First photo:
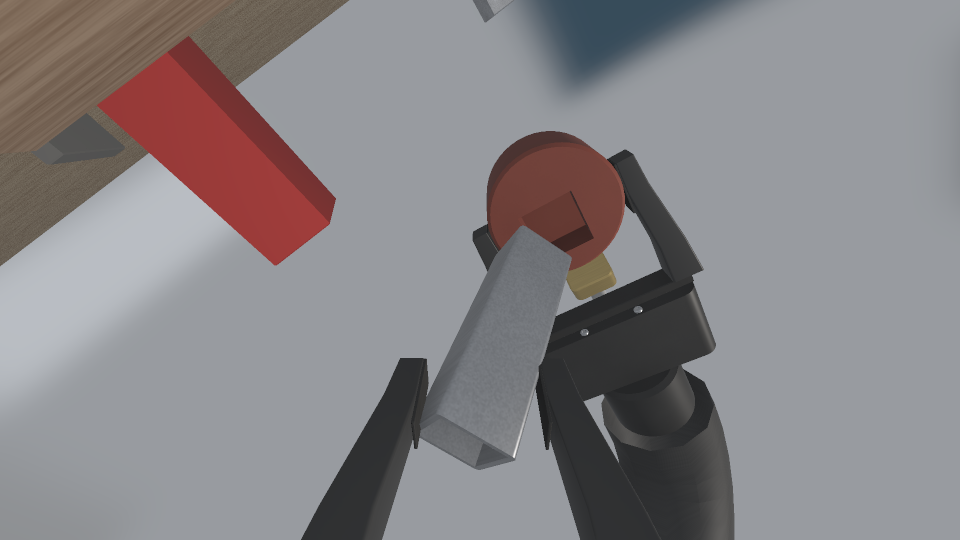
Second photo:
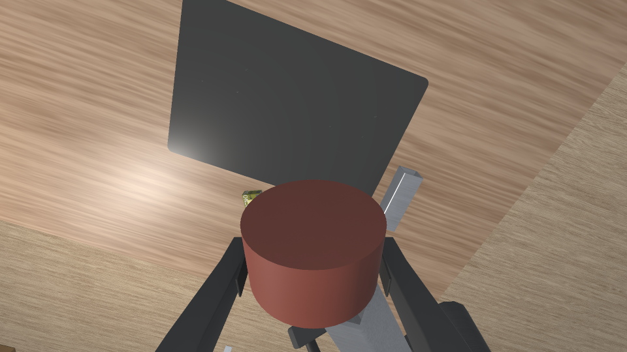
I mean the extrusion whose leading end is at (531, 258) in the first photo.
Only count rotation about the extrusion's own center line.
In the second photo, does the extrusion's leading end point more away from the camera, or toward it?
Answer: Toward
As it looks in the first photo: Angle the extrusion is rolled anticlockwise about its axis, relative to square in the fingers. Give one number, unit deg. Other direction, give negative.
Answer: -27
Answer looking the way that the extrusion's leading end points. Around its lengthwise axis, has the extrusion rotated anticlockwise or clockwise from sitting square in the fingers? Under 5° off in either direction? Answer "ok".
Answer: Clockwise
